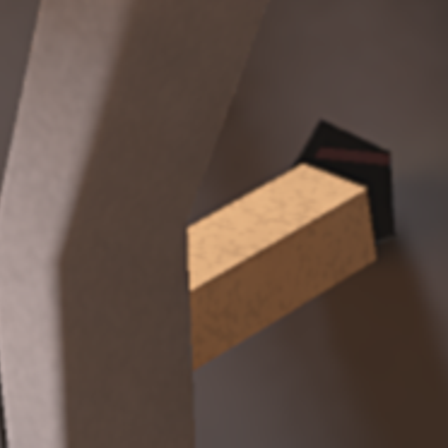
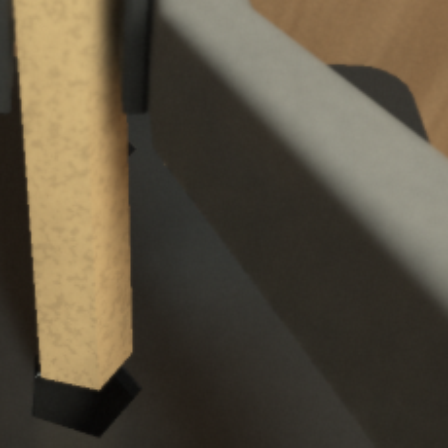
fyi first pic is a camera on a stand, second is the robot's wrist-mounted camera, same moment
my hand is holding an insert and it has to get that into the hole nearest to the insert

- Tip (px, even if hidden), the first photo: (332, 219)
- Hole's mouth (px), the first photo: (342, 189)
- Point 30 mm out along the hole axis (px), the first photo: (102, 276)
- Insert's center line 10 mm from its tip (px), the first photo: (262, 260)
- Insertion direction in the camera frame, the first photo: [0.68, -0.24, 0.69]
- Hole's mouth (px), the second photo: (81, 386)
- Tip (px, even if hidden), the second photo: (82, 358)
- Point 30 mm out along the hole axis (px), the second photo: (84, 160)
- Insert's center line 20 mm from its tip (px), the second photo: (74, 200)
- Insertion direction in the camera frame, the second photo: [0.00, 0.84, 0.54]
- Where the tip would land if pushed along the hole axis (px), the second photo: (82, 369)
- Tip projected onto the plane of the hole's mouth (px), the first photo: (343, 214)
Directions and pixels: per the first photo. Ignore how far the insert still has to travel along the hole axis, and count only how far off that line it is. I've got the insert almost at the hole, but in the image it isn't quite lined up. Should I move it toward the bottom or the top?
top
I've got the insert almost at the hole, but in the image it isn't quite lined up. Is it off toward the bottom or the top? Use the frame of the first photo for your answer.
bottom
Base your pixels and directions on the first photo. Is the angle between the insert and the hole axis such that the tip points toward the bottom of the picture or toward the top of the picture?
Up
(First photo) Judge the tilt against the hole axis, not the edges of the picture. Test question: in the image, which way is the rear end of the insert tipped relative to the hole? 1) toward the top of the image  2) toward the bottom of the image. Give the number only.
2
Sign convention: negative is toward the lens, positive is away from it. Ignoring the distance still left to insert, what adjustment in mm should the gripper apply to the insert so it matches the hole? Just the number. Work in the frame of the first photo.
-1
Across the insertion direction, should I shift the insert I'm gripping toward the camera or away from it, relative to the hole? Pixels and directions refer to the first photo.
I should shift it toward the camera.
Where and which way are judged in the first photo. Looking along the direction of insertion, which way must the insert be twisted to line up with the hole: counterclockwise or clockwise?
clockwise
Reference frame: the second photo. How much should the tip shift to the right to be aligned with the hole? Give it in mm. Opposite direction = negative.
0
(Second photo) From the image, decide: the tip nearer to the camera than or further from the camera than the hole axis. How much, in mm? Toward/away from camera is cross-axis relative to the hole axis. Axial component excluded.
2 mm further
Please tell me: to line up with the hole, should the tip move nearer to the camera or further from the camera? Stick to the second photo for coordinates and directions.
Nearer
